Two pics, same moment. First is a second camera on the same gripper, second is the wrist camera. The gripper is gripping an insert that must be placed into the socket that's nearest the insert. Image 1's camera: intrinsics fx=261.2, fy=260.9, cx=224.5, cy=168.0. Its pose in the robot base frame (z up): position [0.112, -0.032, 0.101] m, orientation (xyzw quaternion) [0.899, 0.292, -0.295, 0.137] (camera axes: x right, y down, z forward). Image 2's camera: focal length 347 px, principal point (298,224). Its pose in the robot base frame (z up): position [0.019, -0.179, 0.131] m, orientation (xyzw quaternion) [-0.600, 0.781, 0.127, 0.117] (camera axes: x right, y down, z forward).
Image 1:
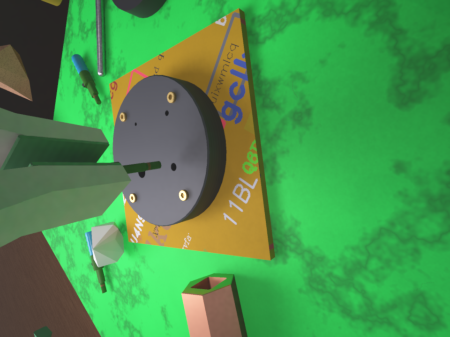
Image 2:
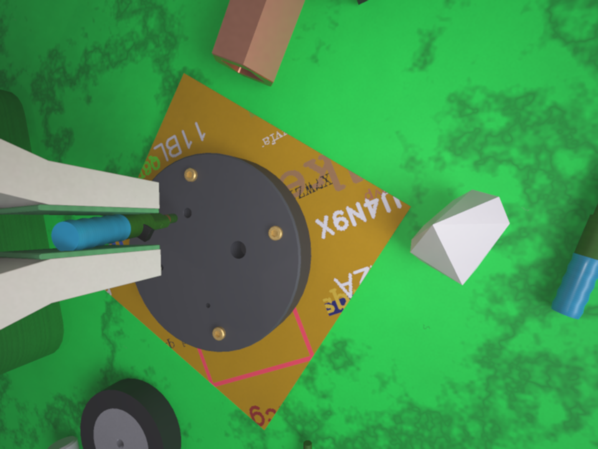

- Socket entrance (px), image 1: (173,166)
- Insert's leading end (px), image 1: (159,164)
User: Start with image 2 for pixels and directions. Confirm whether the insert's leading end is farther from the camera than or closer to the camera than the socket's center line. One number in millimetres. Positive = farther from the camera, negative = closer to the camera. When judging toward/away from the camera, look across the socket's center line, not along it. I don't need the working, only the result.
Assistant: 0.4
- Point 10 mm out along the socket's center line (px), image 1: (156,168)
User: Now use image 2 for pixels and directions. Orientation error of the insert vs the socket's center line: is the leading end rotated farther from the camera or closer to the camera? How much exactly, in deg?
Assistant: 10° farther
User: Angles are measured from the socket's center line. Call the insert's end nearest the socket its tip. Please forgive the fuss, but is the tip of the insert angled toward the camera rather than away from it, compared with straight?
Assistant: No
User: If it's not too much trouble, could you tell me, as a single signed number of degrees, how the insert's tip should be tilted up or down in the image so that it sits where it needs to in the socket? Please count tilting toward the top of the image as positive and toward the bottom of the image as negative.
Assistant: -3°
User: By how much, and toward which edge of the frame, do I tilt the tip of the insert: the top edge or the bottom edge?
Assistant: 3° toward the bottom edge
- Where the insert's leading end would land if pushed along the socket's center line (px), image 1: (172,163)
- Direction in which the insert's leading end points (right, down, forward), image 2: [0.16, -0.11, 0.98]
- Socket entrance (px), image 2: (187,212)
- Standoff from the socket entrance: 7.6 mm
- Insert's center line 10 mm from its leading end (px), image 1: (138,167)
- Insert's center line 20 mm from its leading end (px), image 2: (141,223)
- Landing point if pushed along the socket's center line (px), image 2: (186,217)
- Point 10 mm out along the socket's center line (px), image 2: (169,213)
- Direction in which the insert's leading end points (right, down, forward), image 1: [0.73, -0.14, 0.66]
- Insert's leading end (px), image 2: (173,218)
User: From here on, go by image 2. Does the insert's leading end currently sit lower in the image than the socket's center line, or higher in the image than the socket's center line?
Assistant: Lower
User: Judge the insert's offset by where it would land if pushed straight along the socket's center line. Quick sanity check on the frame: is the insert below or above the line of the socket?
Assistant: Below
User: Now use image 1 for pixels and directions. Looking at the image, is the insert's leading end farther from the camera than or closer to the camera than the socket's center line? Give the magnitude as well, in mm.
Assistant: 0.7 mm farther
